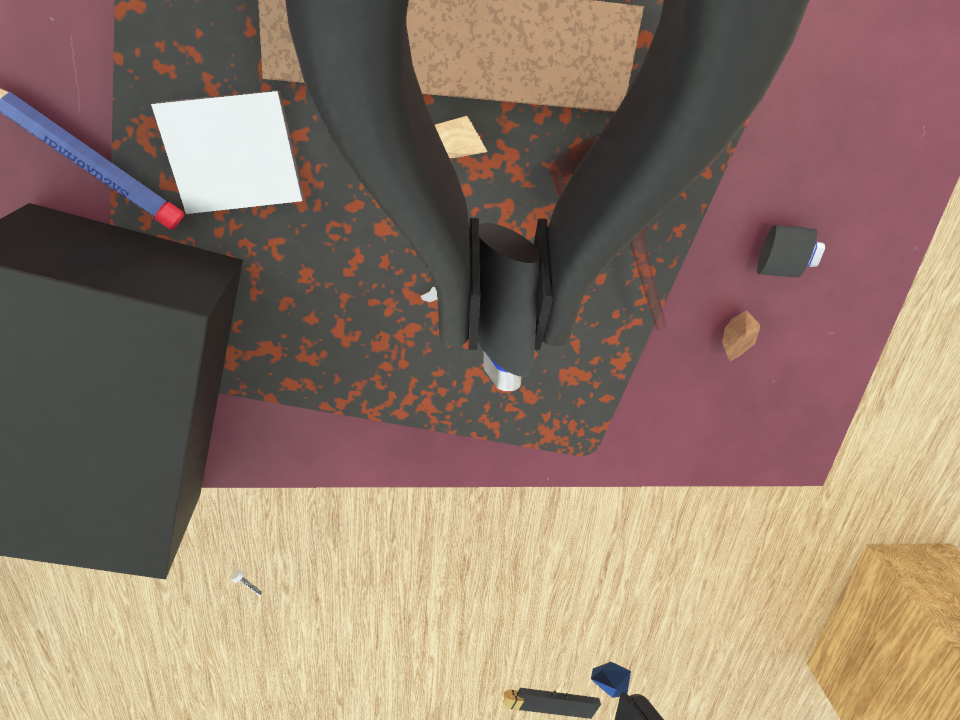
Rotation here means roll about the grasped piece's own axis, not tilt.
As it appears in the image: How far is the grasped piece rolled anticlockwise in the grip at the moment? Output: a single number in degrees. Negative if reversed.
16
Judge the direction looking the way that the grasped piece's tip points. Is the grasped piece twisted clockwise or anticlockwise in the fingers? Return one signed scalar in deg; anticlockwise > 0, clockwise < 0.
16
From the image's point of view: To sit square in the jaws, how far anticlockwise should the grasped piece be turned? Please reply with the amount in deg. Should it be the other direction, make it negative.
-16
